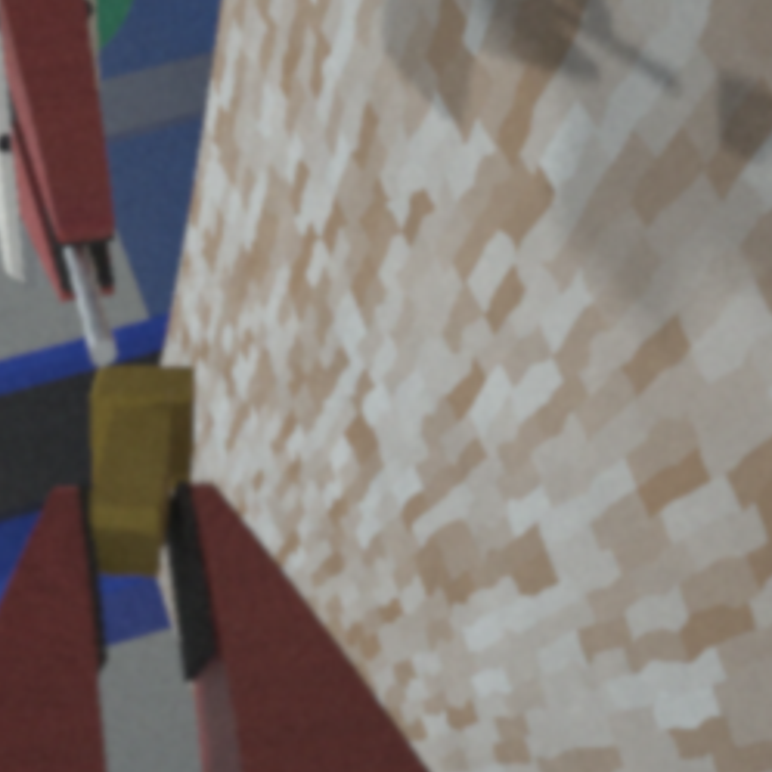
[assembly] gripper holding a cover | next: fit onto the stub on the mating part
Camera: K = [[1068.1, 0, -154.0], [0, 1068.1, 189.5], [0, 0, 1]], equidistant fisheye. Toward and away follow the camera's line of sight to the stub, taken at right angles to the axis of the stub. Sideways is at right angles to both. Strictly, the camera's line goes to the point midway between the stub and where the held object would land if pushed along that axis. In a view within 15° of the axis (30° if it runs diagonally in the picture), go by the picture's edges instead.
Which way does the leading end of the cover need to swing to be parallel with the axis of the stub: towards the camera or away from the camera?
towards
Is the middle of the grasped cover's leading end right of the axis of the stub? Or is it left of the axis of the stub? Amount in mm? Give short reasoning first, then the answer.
Leading end at (147, 411), stub at (103, 352)
Gap along the axis ≈ 16.6 mm
Pushed straight on, it lands at (127, 342)
Its miss has a component of 26.3 px right
Scale that way ≈ 6.24 px/mm
Offset = 26.3 / 6.24 = 4.2 mm
Answer: right, 4.2 mm
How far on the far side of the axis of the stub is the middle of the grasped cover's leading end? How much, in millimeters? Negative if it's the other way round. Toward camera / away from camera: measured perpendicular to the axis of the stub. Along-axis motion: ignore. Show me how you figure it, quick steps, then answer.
Leading end at (147, 411), stub at (103, 352)
Gap along the axis ≈ 16.6 mm
Pushed straight on, it lands at (127, 342)
Its miss has a component of 3.8 px towards the camera
Scale that way ≈ 4.75 px/mm
Offset = 3.8 / 4.75 = 0.8 mm
Answer: -0.8
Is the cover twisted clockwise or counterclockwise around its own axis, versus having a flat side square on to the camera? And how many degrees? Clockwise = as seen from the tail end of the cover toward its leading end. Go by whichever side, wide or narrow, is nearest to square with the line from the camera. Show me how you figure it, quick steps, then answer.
Across its leading end, its midline runs from (99, 410) to (195, 412)
Square to the camera, that would run from (99, 405) to (194, 418)
So it's rolled about 8° counterclockwise
Answer: counterclockwise, 8°
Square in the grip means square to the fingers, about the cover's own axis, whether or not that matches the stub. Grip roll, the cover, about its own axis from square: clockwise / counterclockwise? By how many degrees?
counterclockwise, 7°
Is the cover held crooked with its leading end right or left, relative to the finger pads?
right
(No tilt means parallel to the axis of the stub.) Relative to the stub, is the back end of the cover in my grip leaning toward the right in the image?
No
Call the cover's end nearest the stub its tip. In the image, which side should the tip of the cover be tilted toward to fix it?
Left
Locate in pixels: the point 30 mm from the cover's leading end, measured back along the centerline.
(126, 534)
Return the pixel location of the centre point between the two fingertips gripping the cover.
(126, 499)
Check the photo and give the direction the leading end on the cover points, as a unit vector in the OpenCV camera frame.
[0.32, -0.33, 0.89]
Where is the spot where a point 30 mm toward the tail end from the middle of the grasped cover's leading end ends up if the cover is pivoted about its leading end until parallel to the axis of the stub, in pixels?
(188, 568)
